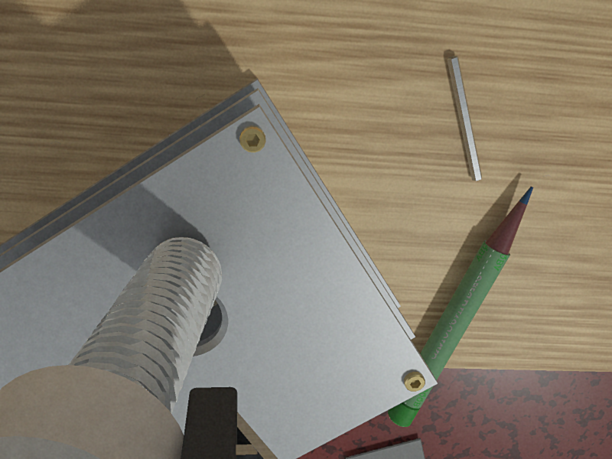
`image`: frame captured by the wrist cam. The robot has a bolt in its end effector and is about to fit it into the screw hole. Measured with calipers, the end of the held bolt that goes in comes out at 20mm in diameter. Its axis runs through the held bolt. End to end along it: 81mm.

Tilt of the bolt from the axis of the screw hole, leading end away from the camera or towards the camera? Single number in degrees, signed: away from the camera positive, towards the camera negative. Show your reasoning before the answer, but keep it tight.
If it were straight, the bolt would be seen about 28° from end-on
It's seen about 28° from end-on
Its tail end leans 28 - 28 = 0°
Final answer: 0
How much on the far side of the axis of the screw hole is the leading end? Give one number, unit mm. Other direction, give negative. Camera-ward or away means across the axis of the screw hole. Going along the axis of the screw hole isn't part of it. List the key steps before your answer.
Leading end at [185, 270], screw hole at [184, 321]
Gap along the axis ≈ 3.1 mm
Pushed straight in, it lands at [186, 265]
Its miss has a component of 55.2 px towards the camera
Scale that way ≈ 3.23 px/mm
Offset = 55.2 / 3.23 = 17.1 mm
Final answer: -17.1
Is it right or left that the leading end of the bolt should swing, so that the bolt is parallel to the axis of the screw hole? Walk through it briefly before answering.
Leading end at [185, 270]
50 mm back along its center line: [119, 392]
If it were straight, that would be at [153, 402]
The difference has a component of 36.0 px left
At about 5.89 px/mm, that's 36.0 / 5.89 = 6.1 mm
Its tail end leans asin(6.1 / 50) = 7° that way, so its leading end points right
Final answer: left
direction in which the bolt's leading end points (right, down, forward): [0.03, -0.35, 0.94]
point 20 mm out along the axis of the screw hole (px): [175, 366]
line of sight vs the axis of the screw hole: 33°
